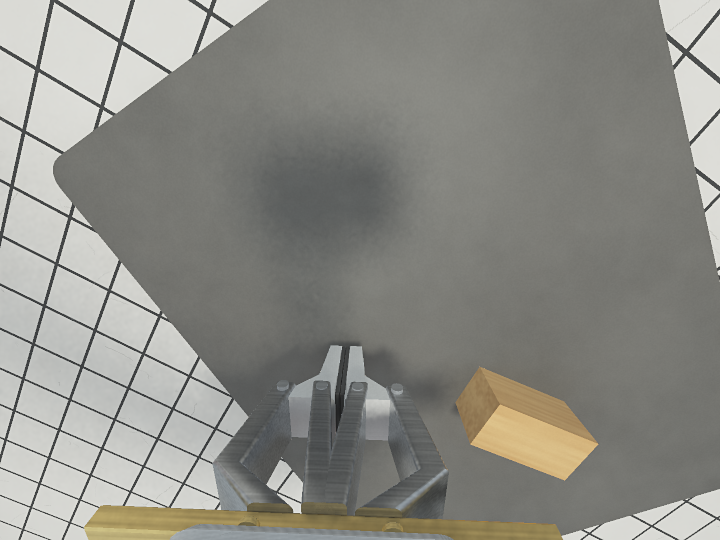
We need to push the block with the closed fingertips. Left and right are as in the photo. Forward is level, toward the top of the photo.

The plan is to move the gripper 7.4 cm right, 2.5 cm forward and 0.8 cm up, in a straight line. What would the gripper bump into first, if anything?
Nothing
